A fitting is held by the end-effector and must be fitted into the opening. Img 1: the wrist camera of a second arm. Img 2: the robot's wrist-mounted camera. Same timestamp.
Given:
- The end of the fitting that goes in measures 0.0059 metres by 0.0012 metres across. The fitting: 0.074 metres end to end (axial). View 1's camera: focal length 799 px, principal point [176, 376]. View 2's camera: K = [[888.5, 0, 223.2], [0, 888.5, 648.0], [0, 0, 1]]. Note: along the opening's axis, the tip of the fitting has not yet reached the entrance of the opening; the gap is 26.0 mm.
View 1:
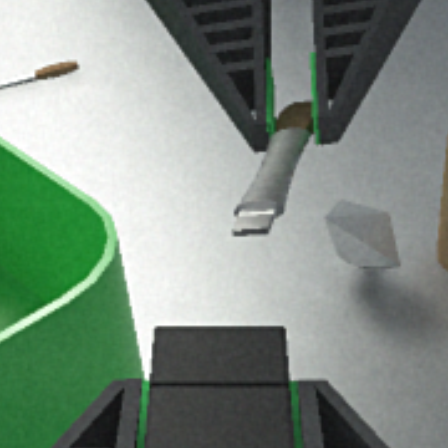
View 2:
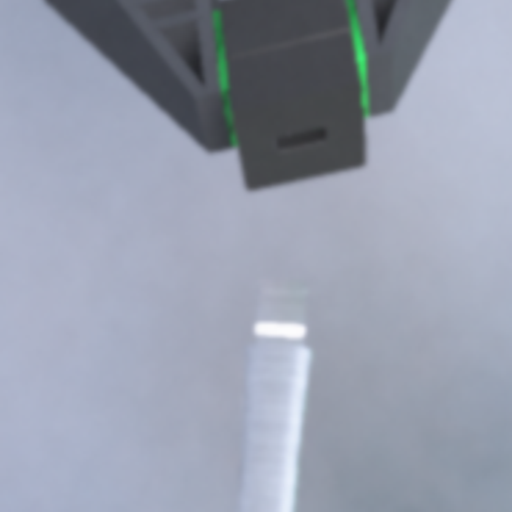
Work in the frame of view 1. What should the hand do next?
Tilt the fitting's tail end 11 degrees to the left and 15 degrees nearer to the camera, pivoting on its tip. Twist it 10 degrees anticlockwise, as seen from its tail end. Move the fitting 4.8 mm to the left and 1.6 mm further from the camera. Then push it straight in.
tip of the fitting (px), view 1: [249, 232]
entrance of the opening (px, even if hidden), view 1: [219, 359]
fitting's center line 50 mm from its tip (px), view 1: [290, 137]
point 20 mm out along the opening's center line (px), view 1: [219, 265]
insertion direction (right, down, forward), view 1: [-0.04, 0.74, -0.67]
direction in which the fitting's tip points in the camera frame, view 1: [-0.24, 0.54, -0.80]
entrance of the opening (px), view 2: [301, 140]
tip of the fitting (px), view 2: [283, 282]
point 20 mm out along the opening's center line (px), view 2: [317, 249]
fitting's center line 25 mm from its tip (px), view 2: [268, 475]
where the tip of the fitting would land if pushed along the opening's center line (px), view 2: [265, 137]
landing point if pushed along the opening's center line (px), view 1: [254, 350]
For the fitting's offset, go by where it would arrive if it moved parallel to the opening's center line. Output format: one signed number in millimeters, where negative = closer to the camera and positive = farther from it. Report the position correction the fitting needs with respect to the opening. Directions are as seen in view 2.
1.7
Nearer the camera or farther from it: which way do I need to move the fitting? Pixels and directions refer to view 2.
Farther from it.
